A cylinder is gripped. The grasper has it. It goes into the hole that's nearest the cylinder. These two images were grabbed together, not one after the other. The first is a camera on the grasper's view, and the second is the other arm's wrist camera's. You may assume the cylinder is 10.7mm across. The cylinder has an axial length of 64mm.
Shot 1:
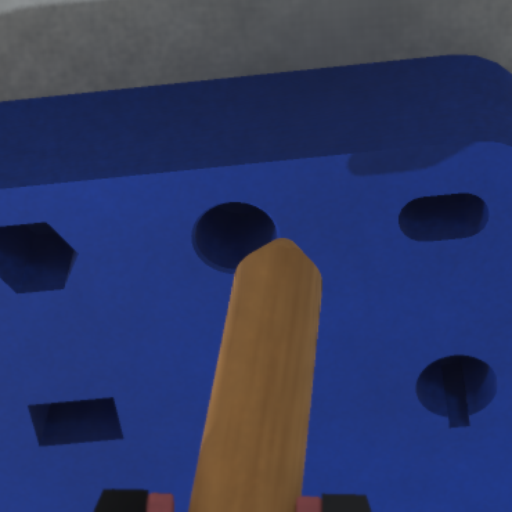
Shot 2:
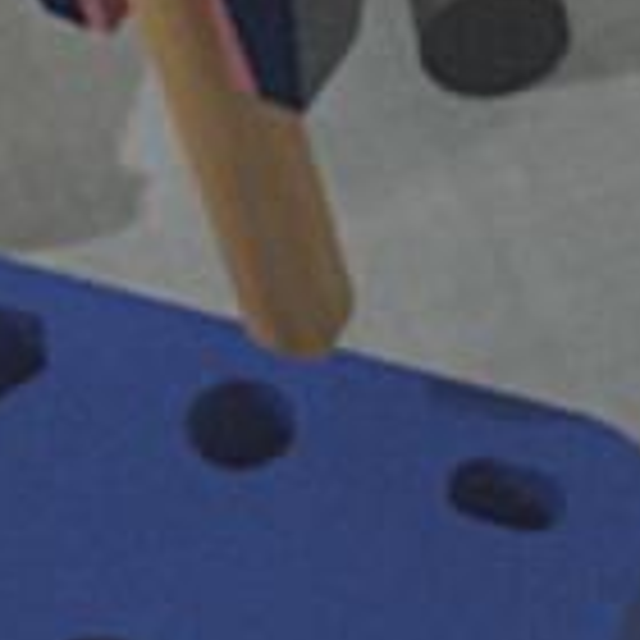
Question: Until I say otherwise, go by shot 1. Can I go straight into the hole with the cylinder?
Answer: No. Swing the cylinder's back end 4.4 degrees to the right and 2.1 degrees nearer to the camera, pivoting on its tip. Move the cylinder 6.2 mm to the left and 5.3 mm further from the camera. Then guide it straight in.
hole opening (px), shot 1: (236, 238)
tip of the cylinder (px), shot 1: (283, 249)
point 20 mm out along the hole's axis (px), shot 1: (228, 335)
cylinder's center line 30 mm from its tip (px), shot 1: (257, 425)
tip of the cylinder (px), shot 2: (312, 348)
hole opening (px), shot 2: (242, 421)
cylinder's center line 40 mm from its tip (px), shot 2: (216, 50)
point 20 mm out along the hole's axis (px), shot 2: (213, 294)
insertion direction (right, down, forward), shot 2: [0.06, 0.45, 0.89]
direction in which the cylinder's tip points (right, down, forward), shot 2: [0.15, 0.46, 0.88]
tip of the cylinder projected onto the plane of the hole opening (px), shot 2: (323, 406)
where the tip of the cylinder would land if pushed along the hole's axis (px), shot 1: (284, 207)
